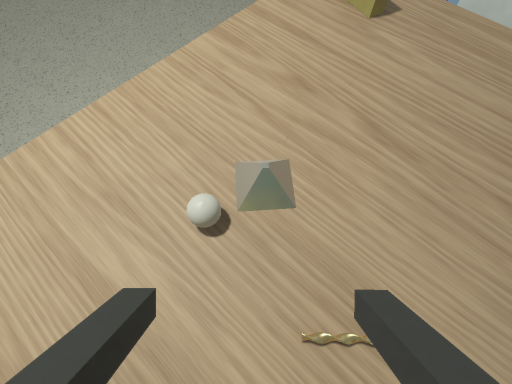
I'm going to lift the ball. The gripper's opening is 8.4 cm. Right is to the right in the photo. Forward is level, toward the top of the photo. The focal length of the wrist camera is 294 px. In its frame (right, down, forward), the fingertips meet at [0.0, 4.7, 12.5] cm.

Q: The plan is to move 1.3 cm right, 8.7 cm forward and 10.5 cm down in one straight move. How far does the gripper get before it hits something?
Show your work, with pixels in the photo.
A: Path of the gripper's tip: [255, 302] to [270, 213]
Height above the table: 11.9 cm to 1.4 cm
After 12.4 cm, a finger hits the ball at [204, 214].
Answer: About 12.4 cm
